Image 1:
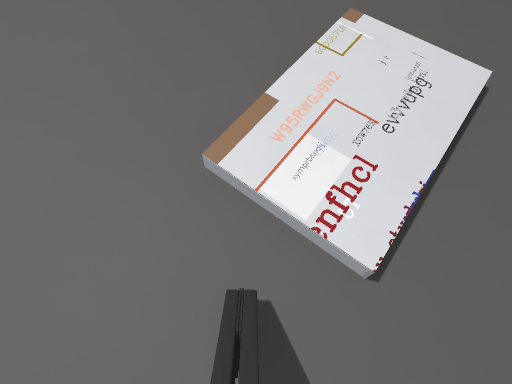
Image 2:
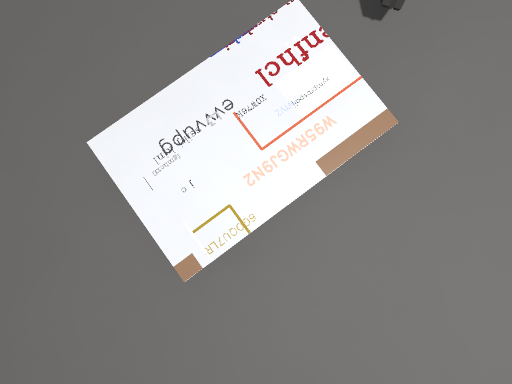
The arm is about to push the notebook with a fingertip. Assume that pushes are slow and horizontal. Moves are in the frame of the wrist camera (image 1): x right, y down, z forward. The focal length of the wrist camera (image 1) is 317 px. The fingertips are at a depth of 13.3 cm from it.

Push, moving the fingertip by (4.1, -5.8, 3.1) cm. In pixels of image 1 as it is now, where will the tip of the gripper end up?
(323, 172)

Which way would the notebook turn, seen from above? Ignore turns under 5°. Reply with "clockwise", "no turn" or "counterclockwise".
no turn

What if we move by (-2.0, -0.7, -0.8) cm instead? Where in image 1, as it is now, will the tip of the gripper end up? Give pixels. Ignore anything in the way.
(188, 298)

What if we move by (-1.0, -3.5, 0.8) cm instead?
(220, 222)
